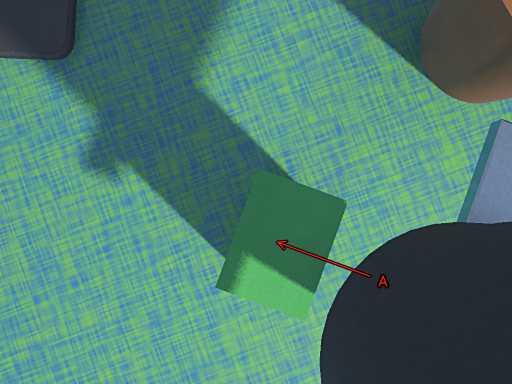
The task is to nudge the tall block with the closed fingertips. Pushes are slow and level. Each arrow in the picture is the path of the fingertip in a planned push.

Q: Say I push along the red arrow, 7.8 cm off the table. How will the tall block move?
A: It starts to tip over.
